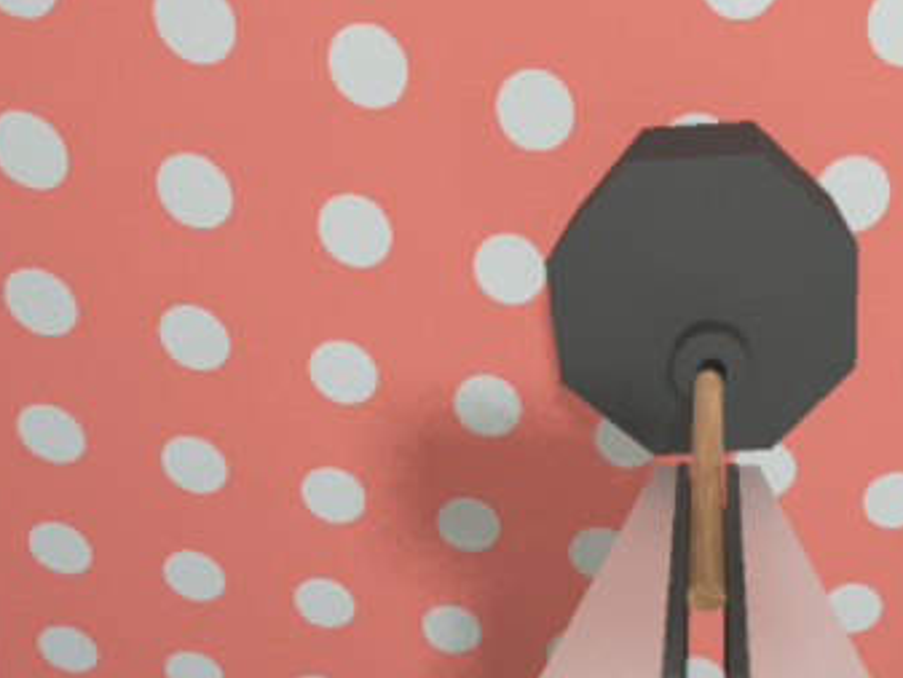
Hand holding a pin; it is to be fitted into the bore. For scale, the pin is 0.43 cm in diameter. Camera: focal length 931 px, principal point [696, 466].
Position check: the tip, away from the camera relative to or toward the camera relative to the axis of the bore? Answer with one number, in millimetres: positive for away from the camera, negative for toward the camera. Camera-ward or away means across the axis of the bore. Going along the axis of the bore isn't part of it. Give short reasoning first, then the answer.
Tip at [708, 383], bore at [711, 372]
Gap along the axis ≈ 2.0 mm
Pushed straight in, it lands at [708, 378]
Its miss has a component of 6.1 px away from the camera
Scale that way ≈ 5.74 px/mm
Offset = 6.1 / 5.74 = 1.1 mm
Answer: 1.1

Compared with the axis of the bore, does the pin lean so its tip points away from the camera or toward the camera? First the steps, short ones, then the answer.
Tip at [708, 383]
50 mm back along its center line: [706, 572]
If it were straight, that would be at [706, 552]
The difference has a component of 19.8 px away from the camera
At about 7.38 px/mm, that's 19.8 / 7.38 = 2.7 mm
Its rear end leans asin(2.7 / 50) = 3° that way, so its tip points toward the camera
Answer: Toward

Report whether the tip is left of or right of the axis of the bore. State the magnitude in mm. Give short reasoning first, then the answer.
Tip at [708, 383], bore at [711, 372]
Gap along the axis ≈ 2.0 mm
Pushed straight in, it lands at [708, 378]
Its miss has a component of 3.6 px left
Scale that way ≈ 6.16 px/mm
Offset = 3.6 / 6.16 = 0.6 mm
Answer: Left, 0.6 mm
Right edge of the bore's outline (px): [726, 372]
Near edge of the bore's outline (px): [711, 358]
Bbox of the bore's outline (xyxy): [697, 358, 726, 385]
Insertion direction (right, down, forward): [0.02, -0.46, 0.89]
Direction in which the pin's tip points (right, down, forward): [0.01, -0.51, 0.86]
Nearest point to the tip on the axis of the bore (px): [711, 377]
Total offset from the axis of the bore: 1.2 mm
